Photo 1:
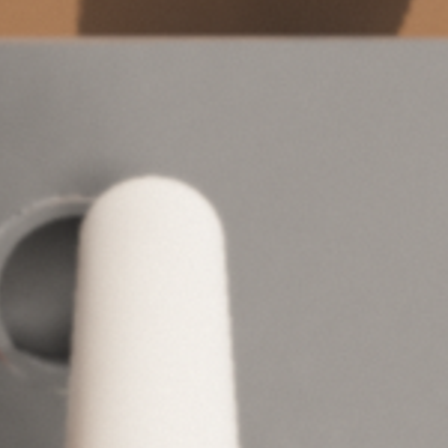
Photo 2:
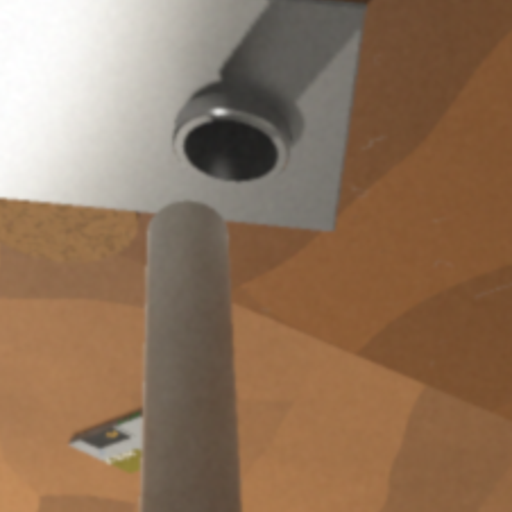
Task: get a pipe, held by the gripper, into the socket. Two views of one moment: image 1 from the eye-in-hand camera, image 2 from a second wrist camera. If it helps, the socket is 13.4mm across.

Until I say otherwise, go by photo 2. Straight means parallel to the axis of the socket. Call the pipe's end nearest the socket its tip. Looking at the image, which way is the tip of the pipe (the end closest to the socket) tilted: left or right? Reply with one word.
left

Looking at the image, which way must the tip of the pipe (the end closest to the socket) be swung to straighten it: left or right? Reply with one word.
right

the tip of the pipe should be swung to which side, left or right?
right

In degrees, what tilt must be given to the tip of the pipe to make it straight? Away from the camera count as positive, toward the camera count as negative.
-21°

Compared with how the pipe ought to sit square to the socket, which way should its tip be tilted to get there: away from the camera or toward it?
Toward it

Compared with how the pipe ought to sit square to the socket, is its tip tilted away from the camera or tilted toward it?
Away from the camera

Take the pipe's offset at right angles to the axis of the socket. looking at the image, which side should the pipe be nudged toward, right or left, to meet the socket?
right

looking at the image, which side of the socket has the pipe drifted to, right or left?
left

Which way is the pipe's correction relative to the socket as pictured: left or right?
Right

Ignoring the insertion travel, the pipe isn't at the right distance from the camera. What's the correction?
Bring it closer to the camera.

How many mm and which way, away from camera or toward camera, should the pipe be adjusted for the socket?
4.9 mm toward the camera.

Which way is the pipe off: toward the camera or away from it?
Away from the camera, 4.9 mm.
